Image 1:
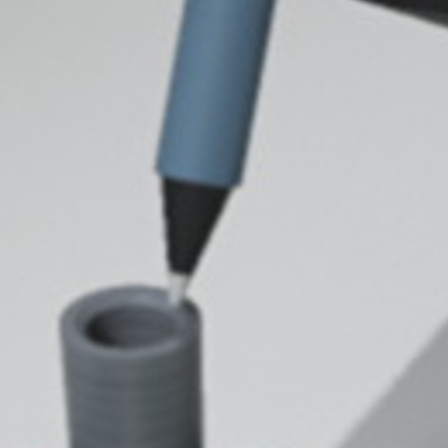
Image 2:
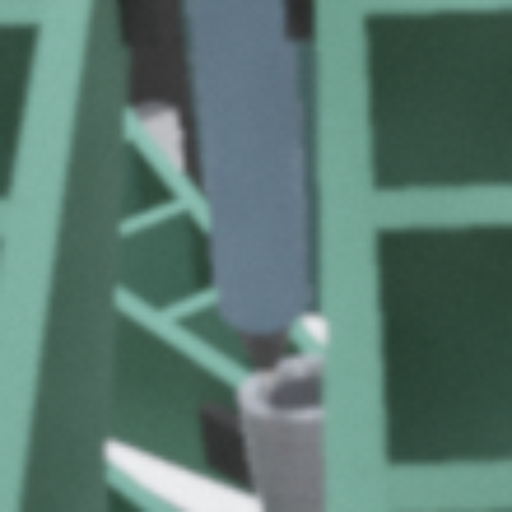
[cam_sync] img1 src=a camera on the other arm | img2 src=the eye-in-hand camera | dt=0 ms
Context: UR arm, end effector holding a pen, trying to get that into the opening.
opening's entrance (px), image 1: (130, 319)
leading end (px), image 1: (174, 305)
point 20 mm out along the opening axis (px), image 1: (120, 111)
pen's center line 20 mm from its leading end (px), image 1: (216, 79)
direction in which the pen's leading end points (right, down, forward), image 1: [-0.18, 0.94, 0.28]
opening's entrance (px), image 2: (310, 385)
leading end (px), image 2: (268, 383)
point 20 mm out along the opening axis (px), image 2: (277, 178)
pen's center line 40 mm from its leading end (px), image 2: (243, 39)
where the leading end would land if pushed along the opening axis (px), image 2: (271, 400)
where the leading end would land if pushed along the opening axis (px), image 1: (175, 322)
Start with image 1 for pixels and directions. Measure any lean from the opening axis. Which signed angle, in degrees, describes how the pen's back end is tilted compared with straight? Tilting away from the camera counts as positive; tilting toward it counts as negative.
+22°
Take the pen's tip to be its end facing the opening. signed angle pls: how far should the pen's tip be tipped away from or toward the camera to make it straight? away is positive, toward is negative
+22°
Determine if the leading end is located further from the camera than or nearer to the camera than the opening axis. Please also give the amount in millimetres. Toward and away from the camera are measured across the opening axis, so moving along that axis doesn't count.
nearer, 0.8 mm
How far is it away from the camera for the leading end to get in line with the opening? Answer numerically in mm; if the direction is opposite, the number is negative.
+0.8
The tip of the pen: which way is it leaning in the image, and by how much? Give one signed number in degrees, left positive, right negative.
12°
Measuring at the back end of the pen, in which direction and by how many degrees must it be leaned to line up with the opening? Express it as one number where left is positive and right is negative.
+12°
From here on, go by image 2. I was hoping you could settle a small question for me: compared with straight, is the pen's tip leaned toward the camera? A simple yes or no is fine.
No
